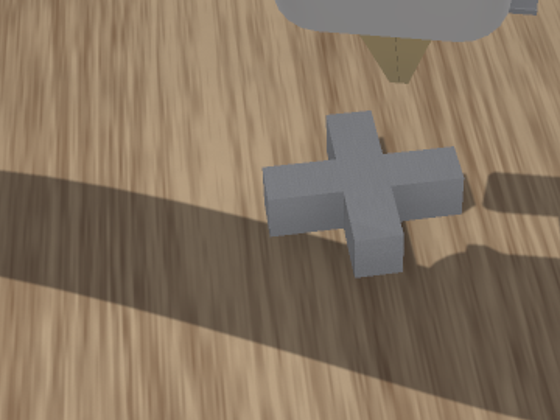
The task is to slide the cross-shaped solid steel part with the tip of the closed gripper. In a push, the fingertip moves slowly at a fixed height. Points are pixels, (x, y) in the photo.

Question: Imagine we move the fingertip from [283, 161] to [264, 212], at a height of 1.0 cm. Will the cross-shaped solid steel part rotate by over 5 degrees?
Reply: Yes
